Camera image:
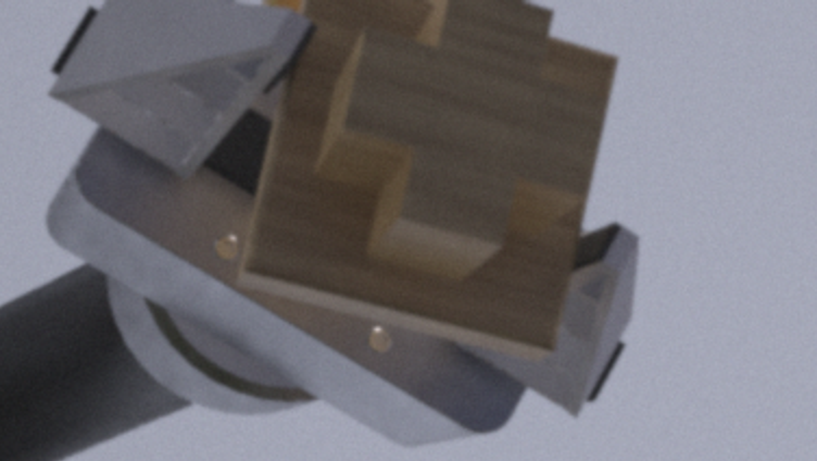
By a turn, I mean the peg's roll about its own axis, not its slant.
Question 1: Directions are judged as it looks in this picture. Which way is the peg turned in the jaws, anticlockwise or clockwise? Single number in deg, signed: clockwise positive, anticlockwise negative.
-17

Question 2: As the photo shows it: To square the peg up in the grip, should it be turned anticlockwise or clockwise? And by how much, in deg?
17° clockwise

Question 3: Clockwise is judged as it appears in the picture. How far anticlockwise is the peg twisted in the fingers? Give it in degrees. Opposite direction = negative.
17

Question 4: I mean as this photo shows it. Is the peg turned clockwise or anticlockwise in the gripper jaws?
anticlockwise
